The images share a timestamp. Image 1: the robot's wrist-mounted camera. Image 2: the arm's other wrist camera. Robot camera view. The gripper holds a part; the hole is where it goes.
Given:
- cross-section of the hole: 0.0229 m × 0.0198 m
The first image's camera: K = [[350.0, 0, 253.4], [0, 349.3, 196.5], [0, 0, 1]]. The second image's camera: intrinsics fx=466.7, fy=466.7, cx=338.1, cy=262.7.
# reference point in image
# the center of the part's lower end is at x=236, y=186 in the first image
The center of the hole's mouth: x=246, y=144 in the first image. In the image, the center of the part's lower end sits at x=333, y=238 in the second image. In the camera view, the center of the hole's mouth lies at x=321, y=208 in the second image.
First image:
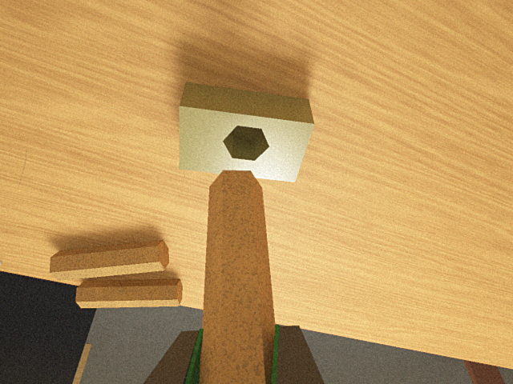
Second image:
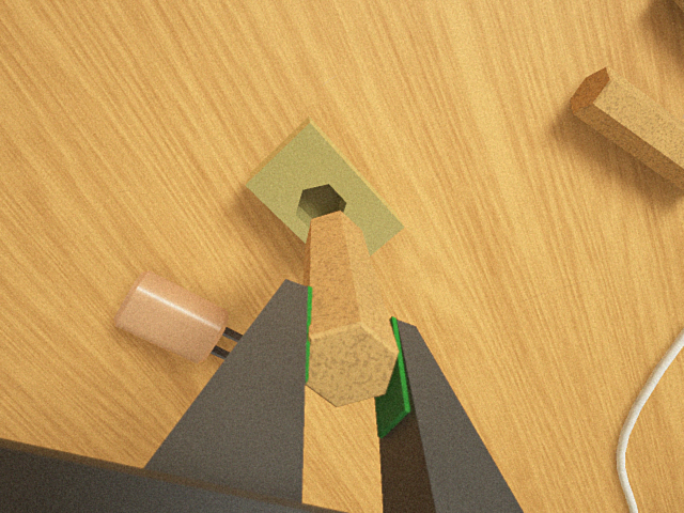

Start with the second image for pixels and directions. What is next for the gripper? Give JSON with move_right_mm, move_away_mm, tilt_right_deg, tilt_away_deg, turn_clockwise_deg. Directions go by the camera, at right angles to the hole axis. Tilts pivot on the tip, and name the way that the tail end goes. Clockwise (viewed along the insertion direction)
{"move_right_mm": -3.0, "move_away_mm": -2.9, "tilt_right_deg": 1, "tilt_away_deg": 2, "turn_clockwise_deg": 4}

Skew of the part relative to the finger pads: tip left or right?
right

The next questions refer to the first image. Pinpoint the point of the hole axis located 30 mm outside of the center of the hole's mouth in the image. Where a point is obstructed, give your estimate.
x=245, y=187

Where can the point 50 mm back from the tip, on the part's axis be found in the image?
x=238, y=293

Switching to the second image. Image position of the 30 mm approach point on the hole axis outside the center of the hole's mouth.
x=324, y=233

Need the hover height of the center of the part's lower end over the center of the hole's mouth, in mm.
28.9 mm

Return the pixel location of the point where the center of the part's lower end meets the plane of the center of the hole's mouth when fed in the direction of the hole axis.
x=328, y=214

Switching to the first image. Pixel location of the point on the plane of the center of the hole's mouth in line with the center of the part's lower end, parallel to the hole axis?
x=237, y=144
